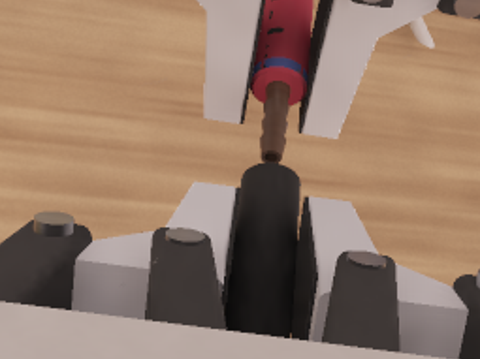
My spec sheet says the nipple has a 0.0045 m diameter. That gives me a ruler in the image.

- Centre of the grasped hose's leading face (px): [270, 182]
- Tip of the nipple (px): [271, 157]
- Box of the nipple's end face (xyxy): [260, 150, 281, 164]
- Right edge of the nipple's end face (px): [281, 158]
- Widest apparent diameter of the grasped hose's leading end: 60 px
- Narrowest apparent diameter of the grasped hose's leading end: 40 px
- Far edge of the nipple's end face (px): [270, 164]
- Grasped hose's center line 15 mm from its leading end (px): [264, 255]
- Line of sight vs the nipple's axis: 49°
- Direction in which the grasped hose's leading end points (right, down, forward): [0.09, -0.73, 0.67]
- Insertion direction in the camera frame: [0.10, -0.77, 0.63]
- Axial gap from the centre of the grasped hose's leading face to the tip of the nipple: 4.4 mm
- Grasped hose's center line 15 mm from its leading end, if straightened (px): [263, 258]
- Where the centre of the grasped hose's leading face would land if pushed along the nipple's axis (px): [273, 161]

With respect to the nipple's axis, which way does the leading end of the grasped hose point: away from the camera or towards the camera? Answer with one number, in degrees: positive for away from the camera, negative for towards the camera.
3

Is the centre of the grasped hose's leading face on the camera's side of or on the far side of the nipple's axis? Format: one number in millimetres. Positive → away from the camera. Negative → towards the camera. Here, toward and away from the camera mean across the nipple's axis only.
1.0

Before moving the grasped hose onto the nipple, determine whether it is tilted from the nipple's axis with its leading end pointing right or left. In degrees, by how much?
0°

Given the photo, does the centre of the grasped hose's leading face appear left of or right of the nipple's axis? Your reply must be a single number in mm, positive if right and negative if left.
0.3
